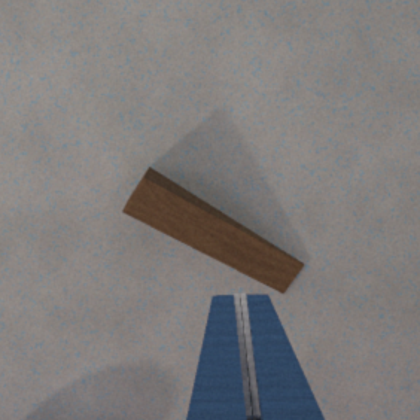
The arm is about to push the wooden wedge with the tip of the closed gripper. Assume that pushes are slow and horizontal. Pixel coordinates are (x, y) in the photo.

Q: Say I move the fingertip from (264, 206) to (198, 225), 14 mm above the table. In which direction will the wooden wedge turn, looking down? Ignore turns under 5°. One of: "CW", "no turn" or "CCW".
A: CW
